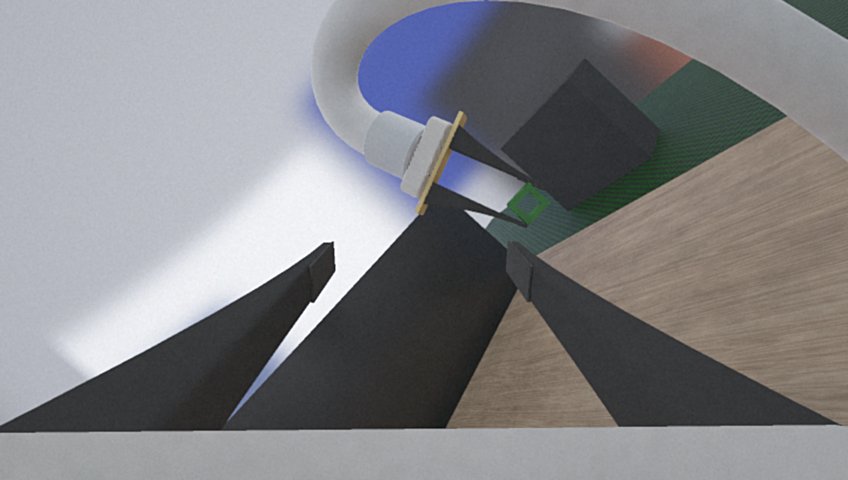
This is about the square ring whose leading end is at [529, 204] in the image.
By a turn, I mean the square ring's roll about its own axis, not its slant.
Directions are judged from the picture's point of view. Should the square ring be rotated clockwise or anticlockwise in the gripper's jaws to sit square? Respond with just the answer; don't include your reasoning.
anticlockwise
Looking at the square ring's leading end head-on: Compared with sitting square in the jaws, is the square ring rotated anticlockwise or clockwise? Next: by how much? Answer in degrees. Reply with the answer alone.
clockwise, 18°
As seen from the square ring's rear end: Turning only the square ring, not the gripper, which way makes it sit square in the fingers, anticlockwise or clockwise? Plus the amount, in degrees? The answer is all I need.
clockwise, 18°
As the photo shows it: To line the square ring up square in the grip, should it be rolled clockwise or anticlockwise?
anticlockwise
